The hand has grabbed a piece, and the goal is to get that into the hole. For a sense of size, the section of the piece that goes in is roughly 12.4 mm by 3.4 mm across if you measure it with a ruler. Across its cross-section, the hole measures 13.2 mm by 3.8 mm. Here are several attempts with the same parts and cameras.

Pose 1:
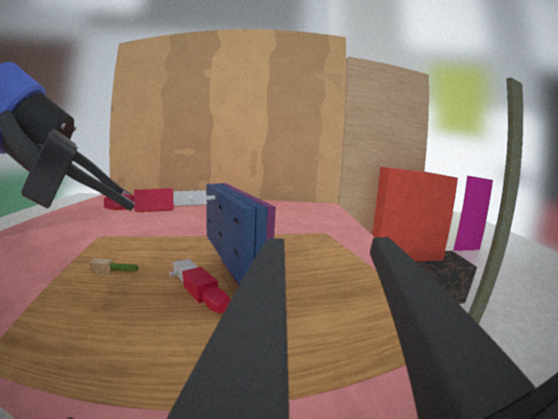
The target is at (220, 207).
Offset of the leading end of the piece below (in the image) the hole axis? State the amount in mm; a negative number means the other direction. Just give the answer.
-8.8

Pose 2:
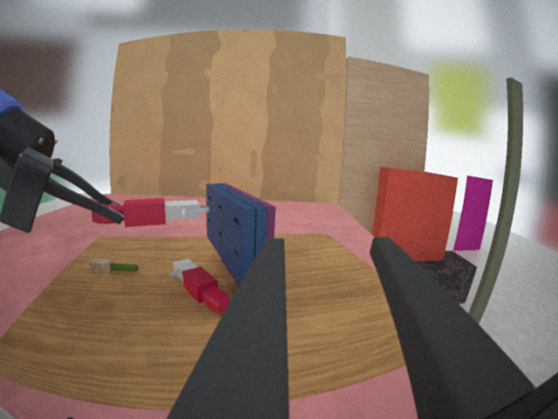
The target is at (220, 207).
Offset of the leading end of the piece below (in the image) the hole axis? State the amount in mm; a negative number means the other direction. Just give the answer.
0.0

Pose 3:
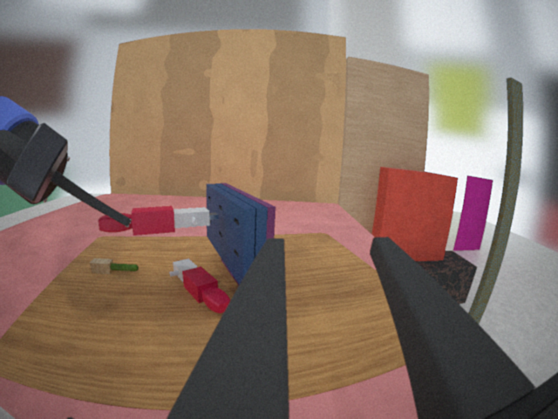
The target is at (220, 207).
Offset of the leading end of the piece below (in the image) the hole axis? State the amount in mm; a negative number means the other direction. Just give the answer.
6.8
